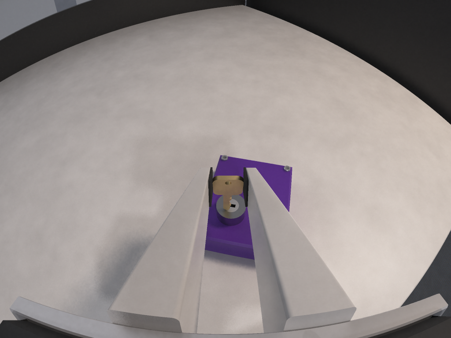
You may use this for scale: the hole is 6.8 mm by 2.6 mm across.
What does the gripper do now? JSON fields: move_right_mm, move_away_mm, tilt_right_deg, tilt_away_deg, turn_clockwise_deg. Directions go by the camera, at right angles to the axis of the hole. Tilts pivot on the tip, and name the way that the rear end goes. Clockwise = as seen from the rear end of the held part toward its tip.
{"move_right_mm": 2.9, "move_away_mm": 3.3, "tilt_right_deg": 0, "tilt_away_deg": 4, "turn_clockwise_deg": 13}
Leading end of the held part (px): (227, 208)
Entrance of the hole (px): (231, 205)
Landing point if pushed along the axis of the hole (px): (227, 209)
